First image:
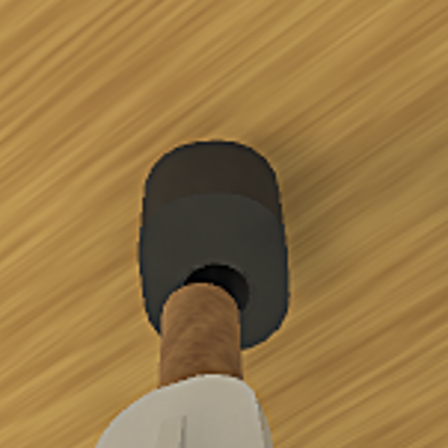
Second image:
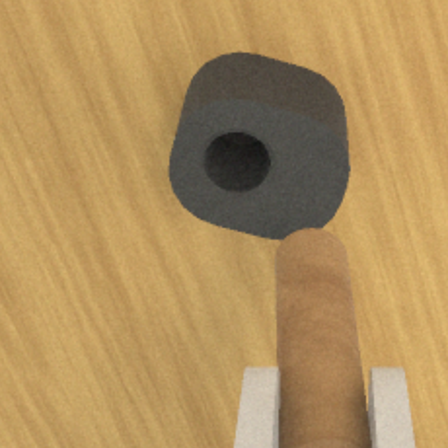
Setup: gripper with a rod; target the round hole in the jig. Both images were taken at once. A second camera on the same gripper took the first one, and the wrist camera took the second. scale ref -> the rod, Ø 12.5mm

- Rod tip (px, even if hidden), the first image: (200, 312)
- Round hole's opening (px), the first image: (216, 297)
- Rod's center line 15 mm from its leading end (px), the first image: (200, 358)
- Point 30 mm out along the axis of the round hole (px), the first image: (217, 385)
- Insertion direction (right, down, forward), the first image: [0.01, -0.47, 0.88]
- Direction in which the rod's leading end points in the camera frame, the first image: [0.01, -0.44, 0.90]
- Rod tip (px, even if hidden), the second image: (310, 254)
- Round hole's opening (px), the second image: (236, 165)
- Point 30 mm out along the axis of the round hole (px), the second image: (226, 242)
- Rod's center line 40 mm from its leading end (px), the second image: (322, 402)
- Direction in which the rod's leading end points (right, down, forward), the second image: [-0.03, -0.50, 0.86]
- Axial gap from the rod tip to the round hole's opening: 29.7 mm
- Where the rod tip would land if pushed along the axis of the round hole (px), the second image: (310, 177)
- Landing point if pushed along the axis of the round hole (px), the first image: (200, 230)

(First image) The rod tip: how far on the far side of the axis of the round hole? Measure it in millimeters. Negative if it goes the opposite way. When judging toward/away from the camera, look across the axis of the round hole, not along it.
-14.4

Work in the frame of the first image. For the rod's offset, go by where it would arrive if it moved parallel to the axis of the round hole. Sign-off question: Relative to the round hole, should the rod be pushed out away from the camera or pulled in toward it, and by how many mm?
Out away from the camera, 14.4 mm

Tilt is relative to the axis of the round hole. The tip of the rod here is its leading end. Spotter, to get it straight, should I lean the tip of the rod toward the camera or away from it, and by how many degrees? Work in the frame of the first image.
Toward the camera, 2°

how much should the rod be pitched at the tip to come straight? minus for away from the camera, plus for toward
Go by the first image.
+2°
